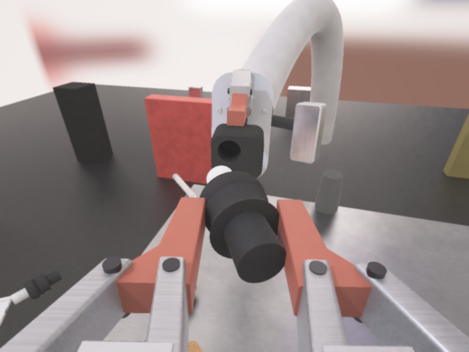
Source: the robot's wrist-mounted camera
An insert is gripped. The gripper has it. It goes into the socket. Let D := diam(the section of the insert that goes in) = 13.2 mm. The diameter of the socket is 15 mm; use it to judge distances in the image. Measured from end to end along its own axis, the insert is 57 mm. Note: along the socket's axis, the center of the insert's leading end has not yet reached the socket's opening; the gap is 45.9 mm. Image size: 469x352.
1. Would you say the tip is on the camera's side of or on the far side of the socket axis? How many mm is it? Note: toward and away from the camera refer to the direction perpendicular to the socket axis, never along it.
camera's side, 6.0 mm
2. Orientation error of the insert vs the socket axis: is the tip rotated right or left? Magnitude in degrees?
left, 20.2°
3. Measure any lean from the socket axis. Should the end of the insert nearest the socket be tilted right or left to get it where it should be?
right
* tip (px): (219, 177)
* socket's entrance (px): (229, 151)
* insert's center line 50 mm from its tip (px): (255, 249)
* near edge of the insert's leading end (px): (222, 165)
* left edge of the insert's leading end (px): (207, 176)
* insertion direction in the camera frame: [0.08, -0.48, 0.88]
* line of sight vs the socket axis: 24.0°
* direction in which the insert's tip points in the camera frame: [-0.28, -0.46, 0.84]
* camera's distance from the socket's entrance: 17.5 cm
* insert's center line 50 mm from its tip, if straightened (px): (199, 252)
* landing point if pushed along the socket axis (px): (229, 142)
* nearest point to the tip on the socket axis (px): (220, 188)
